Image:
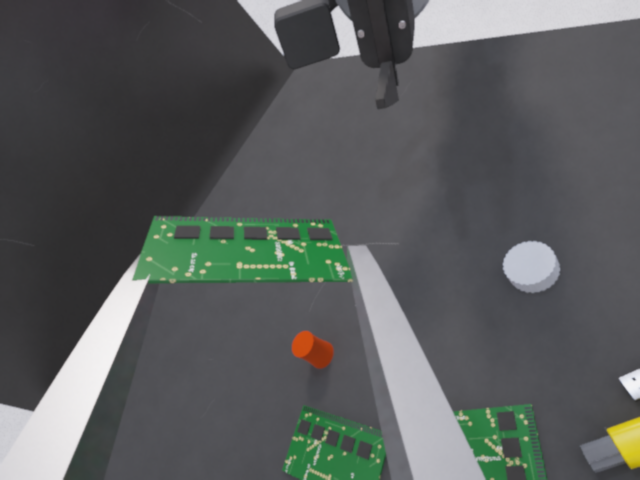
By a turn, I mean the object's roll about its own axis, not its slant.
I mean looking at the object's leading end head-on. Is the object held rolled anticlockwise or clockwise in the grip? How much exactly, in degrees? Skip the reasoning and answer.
5° anticlockwise
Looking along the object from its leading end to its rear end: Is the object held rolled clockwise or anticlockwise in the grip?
Anticlockwise
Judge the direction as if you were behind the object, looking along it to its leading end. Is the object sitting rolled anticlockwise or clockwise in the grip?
Clockwise
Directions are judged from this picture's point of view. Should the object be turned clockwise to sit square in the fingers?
No
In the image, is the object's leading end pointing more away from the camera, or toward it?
Away
